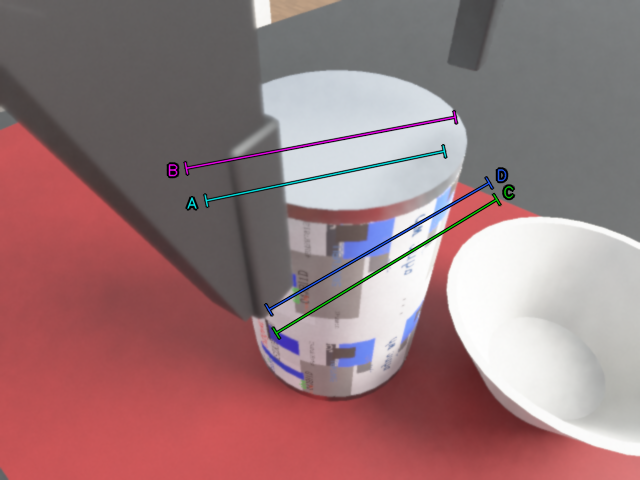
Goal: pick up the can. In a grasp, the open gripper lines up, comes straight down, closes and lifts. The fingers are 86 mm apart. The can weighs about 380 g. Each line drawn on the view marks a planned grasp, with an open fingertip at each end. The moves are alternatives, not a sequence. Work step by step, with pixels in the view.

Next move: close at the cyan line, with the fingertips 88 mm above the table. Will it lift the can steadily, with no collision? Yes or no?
Open fingertips: (206, 200) and (444, 151)
Way in: clear.
The fingers overlap it by 22 mm from their tips.
Width at the pads: 73 mm
Once gripped, the pads press on it about 5° from head-on.
Weight: about 380 g
Center of mass: (335, 250), 6 mm horizontally from the middle of where it's gripped
The pads can hold that.
Answer: Yes

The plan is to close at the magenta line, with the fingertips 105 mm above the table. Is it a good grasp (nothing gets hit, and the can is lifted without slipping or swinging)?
Open fingertips: (186, 168) and (455, 117)
Way in: clear.
The fingers overlap it by 5 mm from their tips.
Width at the pads: 73 mm
Once gripped, the pads press on it head-on.
Weight: about 380 g
Center of mass: (335, 250), 1 mm horizontally from the middle of where it's gripped
The pads can hold that.
Answer: Yes
